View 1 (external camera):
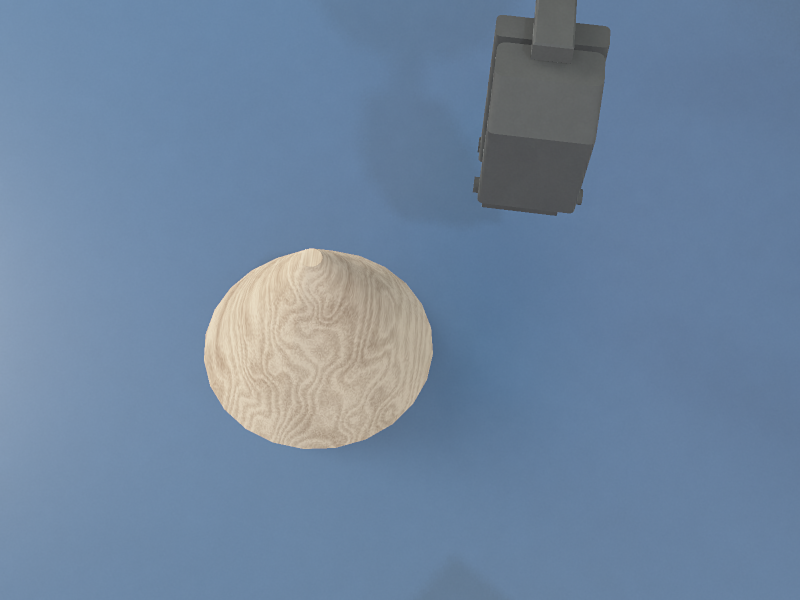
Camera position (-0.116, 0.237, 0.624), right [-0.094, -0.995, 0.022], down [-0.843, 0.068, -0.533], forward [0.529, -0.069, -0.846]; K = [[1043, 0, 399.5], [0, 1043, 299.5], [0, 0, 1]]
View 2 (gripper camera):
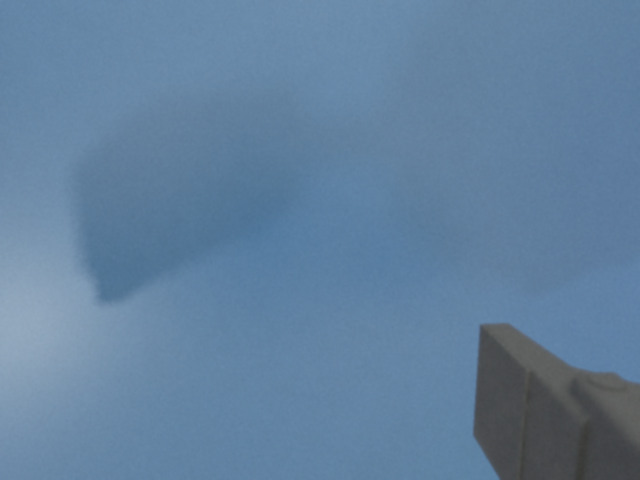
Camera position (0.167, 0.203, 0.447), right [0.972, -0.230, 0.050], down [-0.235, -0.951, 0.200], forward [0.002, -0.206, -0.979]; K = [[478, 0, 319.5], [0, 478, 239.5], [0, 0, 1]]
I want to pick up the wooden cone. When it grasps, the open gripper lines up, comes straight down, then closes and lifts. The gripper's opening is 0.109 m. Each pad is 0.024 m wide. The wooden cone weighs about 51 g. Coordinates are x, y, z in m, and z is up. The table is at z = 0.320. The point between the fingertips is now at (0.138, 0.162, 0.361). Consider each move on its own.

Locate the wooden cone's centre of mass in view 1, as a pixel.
(317, 322)

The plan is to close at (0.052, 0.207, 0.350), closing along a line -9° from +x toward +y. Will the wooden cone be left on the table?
Yes

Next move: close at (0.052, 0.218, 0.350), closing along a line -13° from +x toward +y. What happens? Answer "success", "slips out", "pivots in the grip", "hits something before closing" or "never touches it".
slips out
